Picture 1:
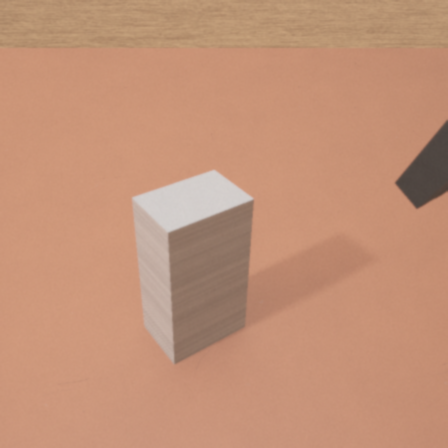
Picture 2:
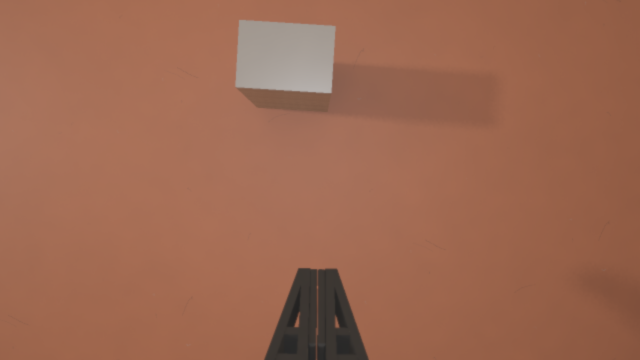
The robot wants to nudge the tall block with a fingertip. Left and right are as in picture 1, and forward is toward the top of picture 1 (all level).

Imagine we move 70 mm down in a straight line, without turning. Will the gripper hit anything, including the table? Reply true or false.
false
